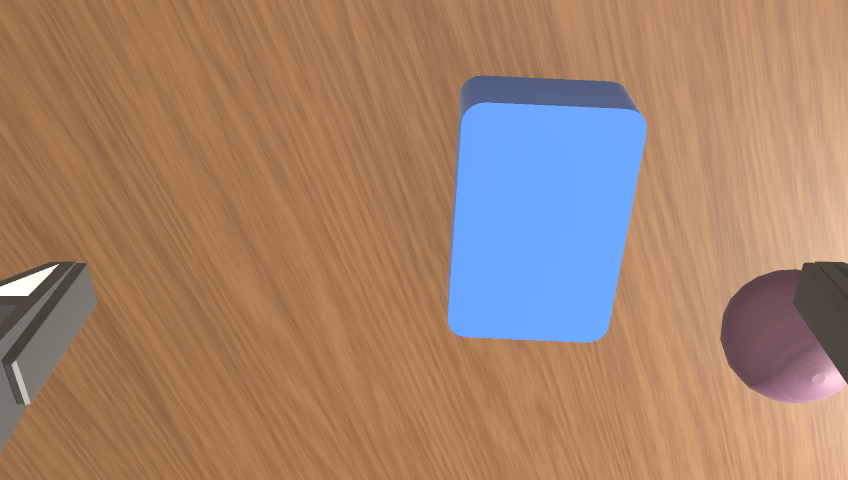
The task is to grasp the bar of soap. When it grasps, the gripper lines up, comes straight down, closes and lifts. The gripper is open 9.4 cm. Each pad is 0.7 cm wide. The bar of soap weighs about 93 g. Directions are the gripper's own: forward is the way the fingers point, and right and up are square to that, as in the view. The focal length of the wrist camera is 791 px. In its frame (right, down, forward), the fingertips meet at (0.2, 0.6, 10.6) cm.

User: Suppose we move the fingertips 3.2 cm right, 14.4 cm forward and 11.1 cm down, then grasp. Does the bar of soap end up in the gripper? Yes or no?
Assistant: No
